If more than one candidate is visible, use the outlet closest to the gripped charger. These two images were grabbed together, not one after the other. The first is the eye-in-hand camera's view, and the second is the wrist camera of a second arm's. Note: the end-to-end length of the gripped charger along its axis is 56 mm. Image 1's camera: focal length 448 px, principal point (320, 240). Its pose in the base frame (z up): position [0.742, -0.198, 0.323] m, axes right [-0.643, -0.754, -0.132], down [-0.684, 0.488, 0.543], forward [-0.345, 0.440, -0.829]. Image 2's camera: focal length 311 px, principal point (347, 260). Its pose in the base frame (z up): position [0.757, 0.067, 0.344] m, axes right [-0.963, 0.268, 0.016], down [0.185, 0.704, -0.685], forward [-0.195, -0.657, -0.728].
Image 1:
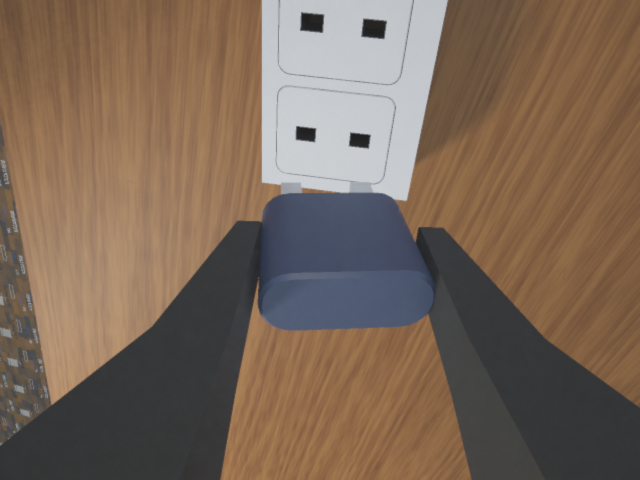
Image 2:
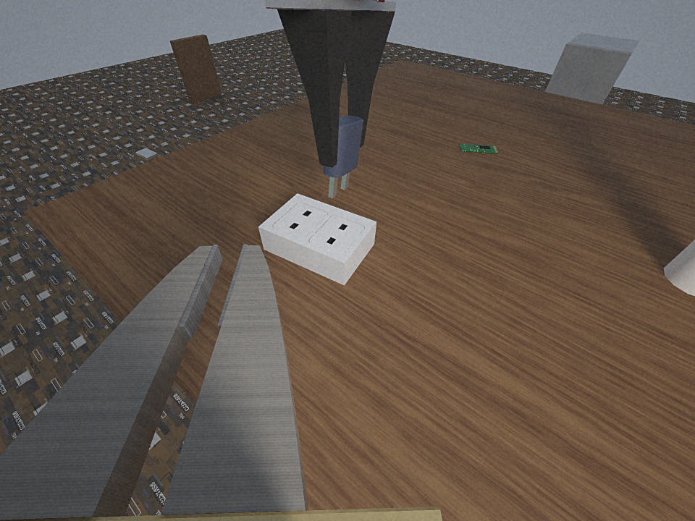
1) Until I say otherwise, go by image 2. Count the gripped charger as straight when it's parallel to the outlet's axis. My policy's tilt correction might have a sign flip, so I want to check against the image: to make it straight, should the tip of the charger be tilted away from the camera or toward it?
The tip should be tilted away from the camera.
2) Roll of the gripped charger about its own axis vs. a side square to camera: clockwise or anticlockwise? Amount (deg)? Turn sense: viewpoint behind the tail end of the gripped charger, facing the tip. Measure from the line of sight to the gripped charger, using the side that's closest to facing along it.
25.0° clockwise
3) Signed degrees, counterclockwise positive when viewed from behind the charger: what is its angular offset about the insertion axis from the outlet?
+2.3
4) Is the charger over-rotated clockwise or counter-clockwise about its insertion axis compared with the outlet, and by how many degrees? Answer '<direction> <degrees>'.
counter-clockwise 2.3
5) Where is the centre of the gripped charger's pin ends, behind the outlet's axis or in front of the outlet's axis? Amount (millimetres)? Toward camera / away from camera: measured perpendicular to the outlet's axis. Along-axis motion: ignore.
2 mm behind
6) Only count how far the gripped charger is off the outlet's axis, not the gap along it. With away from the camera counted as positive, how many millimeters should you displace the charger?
-2 mm
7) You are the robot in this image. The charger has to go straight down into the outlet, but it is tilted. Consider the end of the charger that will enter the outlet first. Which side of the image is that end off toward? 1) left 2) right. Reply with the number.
1
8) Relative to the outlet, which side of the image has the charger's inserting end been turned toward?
Left
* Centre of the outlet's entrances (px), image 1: (332, 137)
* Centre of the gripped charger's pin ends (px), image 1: (325, 187)
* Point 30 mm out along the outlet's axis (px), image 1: (323, 167)
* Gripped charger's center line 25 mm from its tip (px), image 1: (333, 228)
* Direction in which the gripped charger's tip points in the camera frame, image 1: [-0.08, -0.55, 0.83]
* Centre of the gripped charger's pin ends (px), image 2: (338, 192)
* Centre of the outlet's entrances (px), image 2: (337, 233)
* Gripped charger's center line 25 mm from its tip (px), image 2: (341, 162)
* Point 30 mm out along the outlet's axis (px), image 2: (337, 207)
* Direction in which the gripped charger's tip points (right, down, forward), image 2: [-0.11, 0.81, 0.58]
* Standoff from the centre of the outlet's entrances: 44 mm
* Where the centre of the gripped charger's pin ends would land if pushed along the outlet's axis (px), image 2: (338, 232)
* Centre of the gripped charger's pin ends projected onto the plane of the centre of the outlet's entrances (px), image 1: (338, 138)
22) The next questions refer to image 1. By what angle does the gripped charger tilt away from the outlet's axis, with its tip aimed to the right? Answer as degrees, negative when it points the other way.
-12.0
